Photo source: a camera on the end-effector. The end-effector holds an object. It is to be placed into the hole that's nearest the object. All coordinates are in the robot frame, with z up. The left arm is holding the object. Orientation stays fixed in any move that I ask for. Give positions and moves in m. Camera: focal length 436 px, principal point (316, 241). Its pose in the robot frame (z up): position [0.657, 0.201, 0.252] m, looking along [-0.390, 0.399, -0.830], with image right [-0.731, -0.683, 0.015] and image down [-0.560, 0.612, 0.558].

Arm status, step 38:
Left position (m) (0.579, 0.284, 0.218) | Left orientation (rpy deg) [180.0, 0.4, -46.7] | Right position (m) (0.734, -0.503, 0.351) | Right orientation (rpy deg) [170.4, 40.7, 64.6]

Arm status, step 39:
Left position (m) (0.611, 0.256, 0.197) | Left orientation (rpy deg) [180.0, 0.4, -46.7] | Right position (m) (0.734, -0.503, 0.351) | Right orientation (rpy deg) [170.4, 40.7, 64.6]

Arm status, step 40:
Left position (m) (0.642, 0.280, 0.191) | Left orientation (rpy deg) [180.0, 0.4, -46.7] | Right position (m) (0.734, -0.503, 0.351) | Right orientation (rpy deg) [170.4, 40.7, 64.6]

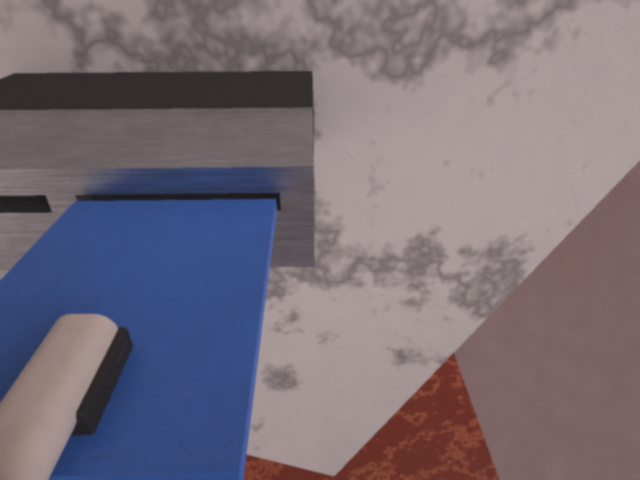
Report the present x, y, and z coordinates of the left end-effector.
(0.642, 0.280, 0.191)
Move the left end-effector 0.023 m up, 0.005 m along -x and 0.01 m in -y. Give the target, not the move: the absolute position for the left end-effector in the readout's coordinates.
(0.637, 0.270, 0.214)
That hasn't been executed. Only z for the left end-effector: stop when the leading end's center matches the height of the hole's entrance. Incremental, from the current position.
(0.000, 0.000, -0.002)
